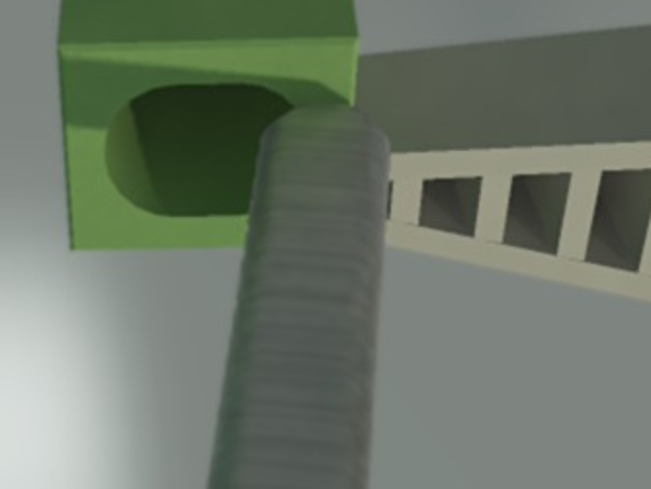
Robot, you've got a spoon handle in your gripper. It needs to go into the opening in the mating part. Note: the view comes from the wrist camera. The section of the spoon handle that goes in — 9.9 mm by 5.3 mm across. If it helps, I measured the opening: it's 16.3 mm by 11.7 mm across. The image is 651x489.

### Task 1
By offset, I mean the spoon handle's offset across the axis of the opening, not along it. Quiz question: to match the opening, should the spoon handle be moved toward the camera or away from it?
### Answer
Away from it

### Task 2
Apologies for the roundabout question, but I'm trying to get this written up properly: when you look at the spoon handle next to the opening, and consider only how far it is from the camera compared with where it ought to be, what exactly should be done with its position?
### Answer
Move it farther from the camera

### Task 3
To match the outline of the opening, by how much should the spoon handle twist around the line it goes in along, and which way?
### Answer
Anticlockwise, 2.3°.

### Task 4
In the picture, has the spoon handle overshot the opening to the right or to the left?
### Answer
It has overshot to the right.

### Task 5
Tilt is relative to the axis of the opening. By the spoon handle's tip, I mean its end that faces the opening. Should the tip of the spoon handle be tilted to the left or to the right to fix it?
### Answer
The tip should be tilted to the left.

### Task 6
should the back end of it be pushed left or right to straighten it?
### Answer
right

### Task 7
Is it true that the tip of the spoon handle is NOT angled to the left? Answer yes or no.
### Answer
yes
